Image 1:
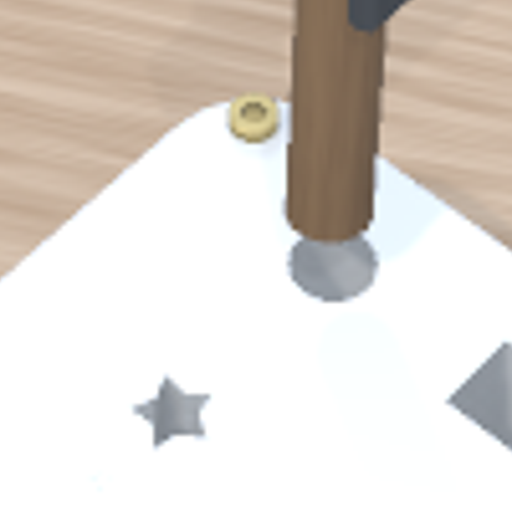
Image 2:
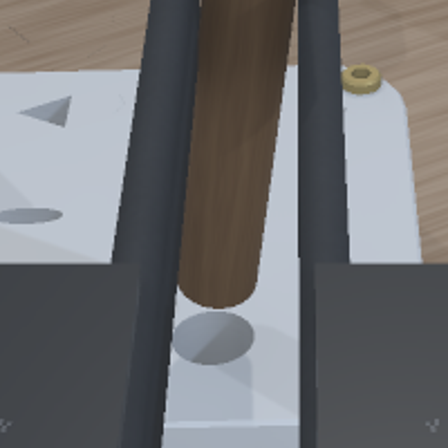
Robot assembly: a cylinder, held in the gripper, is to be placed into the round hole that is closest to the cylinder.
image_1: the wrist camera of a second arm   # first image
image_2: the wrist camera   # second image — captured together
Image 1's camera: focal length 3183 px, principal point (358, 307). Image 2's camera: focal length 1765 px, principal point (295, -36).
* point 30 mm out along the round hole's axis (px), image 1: (340, 74)
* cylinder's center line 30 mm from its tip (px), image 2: (241, 61)
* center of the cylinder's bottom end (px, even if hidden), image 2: (216, 280)
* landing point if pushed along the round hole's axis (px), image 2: (219, 337)
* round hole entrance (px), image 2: (213, 337)
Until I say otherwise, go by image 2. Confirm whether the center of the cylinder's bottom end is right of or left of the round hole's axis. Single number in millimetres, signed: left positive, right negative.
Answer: -1
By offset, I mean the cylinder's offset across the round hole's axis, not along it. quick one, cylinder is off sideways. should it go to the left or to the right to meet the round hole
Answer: to the left
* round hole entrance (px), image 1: (332, 264)
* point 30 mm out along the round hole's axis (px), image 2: (196, 91)
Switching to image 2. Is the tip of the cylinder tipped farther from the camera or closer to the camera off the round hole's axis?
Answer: farther
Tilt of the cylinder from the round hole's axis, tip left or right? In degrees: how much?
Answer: left, 7°
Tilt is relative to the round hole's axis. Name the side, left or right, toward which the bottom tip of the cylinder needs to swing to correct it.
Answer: right
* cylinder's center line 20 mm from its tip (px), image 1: (338, 50)
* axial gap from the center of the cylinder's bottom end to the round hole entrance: 7 mm
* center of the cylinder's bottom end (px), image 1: (328, 216)
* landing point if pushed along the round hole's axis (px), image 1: (327, 260)
